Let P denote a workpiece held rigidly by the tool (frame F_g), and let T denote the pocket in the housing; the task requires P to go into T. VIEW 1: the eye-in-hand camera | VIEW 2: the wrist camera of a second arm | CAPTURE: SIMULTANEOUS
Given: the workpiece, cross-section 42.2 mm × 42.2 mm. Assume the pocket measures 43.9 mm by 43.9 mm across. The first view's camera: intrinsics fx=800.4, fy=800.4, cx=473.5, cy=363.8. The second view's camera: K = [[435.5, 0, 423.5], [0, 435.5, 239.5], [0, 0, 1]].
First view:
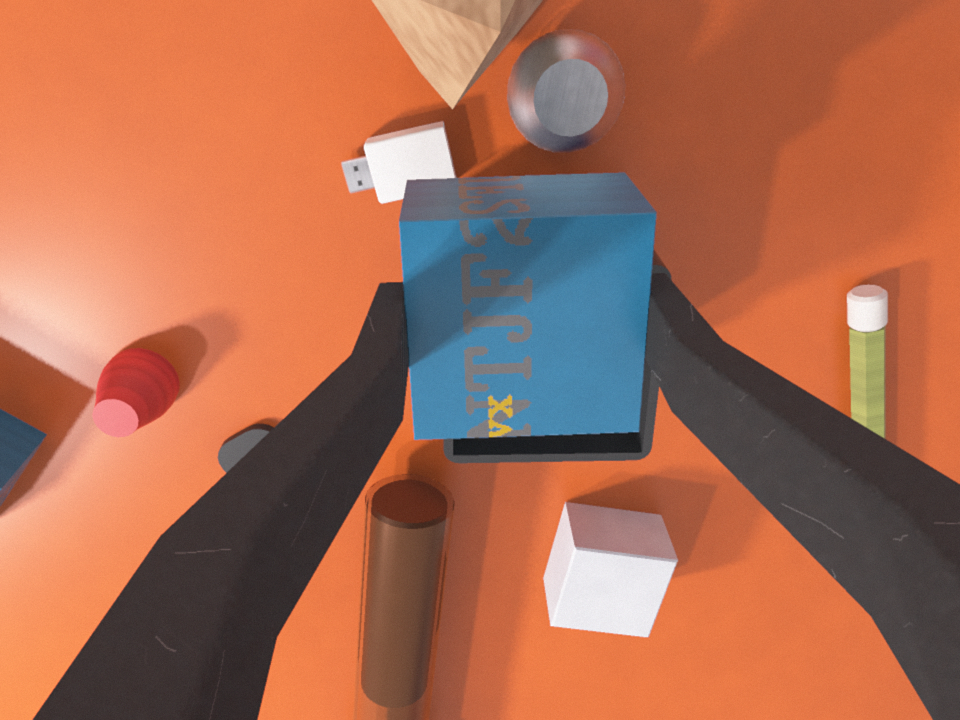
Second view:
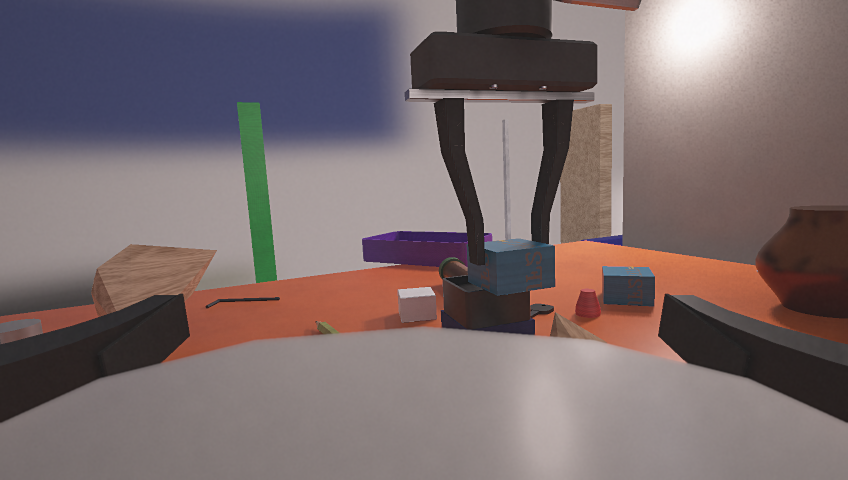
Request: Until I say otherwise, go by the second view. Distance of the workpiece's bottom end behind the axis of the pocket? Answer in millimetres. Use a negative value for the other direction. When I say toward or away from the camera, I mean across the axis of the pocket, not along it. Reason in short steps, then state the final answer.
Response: The second view: leading end at [509, 284], pocket at [484, 280]
The first view: leading end at [516, 278], pocket at [551, 370]
Let g be the gap along the axis, d the offset away from the second view's camera, and s the offset to the right in the second view
s ≈ 17.5 mm
In the second view it looks -2.8 mm out along the axis: 0.97 g + 0.23 d - 0.01 s = -2.8
In the first view it looks -2.7 mm across the axis (right is positive): -0.66 d - 0.75 s = -2.7
Solving: g = 1.0 mm, d = -15.8 mm
So: -15.8
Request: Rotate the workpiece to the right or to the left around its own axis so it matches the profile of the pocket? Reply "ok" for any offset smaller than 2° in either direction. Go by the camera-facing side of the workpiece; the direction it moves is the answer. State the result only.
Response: ok
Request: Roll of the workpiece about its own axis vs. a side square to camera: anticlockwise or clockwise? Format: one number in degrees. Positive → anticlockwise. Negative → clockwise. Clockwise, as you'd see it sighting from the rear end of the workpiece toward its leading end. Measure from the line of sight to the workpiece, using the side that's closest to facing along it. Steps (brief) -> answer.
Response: Across its leading end, its midline runs from [481, 288] to [536, 280]
Square to the camera, that would run from [478, 284] to [542, 284]
So it's rolled about 30° anticlockwise
So: 30
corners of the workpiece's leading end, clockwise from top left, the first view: [406, 179], [624, 172], [613, 365], [419, 372]
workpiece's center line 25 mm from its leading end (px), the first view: [526, 328]
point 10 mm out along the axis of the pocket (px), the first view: [557, 392]
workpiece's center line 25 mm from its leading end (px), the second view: [508, 248]
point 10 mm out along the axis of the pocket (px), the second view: [483, 267]
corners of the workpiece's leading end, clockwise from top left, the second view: [468, 282], [520, 274], [555, 287], [497, 295]
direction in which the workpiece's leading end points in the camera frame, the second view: [0.05, 0.99, 0.14]
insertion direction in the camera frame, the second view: [0.05, 0.99, 0.14]
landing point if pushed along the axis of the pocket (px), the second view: [509, 285]
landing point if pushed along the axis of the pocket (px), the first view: [515, 276]
